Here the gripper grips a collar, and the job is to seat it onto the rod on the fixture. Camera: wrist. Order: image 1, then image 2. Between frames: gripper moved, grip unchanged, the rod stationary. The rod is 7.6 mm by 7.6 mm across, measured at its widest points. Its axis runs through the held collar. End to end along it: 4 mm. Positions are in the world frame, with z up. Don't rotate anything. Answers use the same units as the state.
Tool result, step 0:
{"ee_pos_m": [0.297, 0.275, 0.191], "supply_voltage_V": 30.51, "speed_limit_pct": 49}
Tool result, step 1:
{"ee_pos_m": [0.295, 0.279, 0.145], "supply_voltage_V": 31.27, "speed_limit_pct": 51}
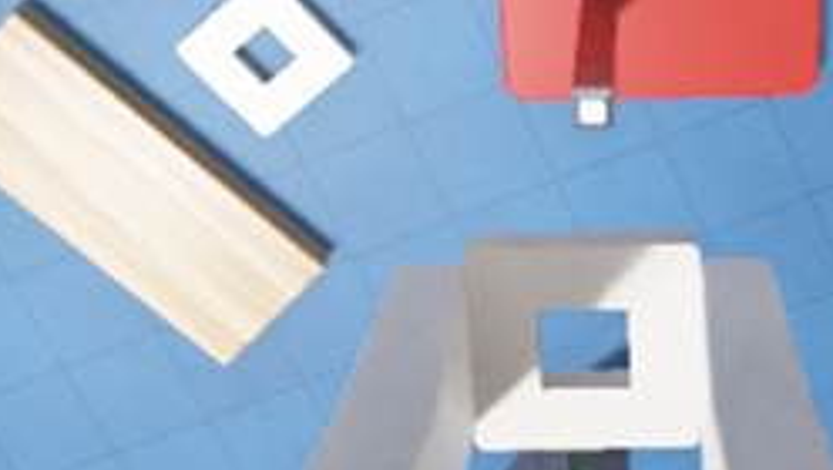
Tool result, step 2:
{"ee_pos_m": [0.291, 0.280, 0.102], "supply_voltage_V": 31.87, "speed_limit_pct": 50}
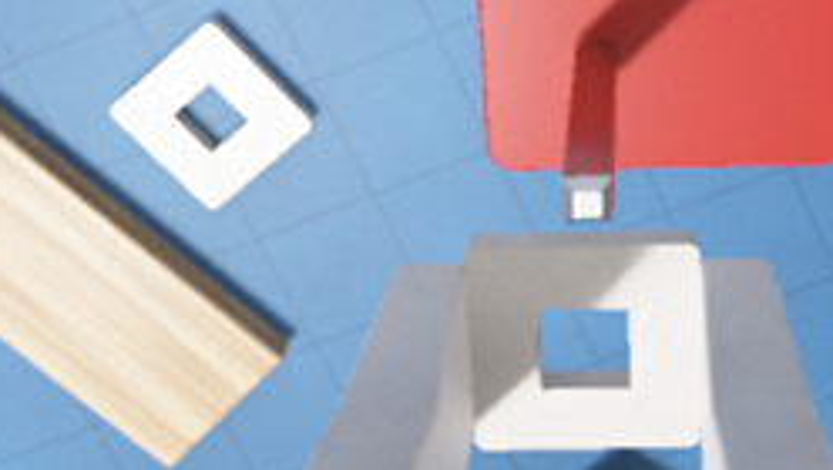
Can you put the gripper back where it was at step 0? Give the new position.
[0.297, 0.275, 0.191]
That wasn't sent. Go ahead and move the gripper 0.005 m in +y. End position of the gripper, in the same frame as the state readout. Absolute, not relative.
[0.291, 0.285, 0.102]
